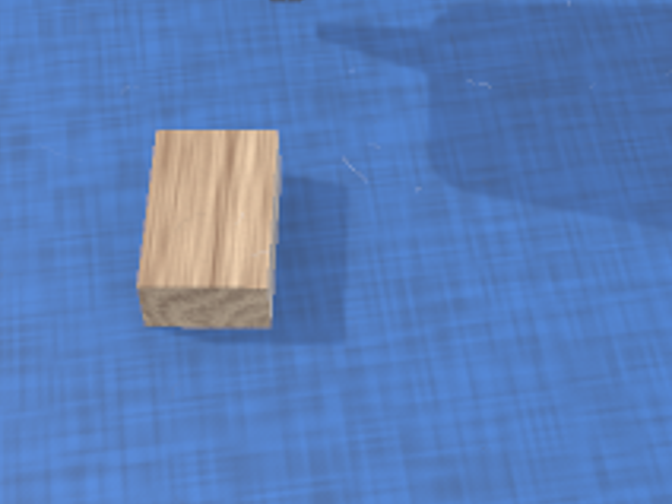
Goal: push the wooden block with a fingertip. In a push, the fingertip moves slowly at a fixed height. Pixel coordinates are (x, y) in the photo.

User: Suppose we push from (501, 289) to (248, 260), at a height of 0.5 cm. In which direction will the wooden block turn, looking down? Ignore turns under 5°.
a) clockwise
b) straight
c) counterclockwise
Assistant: a
